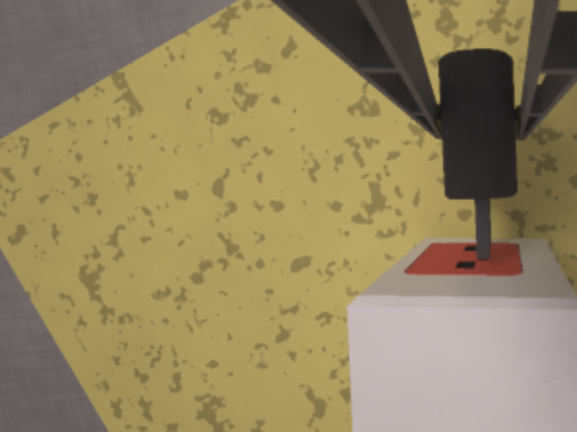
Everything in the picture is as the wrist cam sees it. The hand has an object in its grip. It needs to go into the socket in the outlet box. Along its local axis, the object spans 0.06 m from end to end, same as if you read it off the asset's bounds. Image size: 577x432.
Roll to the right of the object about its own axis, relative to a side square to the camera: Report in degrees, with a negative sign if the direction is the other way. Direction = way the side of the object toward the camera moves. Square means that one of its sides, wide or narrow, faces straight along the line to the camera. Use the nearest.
-3
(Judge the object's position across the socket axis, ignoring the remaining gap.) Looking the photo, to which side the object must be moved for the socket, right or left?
Left
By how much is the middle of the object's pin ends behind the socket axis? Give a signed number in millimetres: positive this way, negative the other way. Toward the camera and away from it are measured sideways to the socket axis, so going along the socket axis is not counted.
0
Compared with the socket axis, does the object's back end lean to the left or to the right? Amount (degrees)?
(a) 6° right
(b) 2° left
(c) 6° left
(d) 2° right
b
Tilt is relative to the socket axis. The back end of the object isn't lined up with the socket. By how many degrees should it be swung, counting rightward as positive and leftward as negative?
+2°
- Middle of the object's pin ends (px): [485, 250]
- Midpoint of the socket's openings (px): [469, 255]
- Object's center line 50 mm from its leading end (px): [479, 100]
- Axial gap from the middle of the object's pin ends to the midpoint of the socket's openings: 2 mm
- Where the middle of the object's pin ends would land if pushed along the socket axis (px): [485, 255]
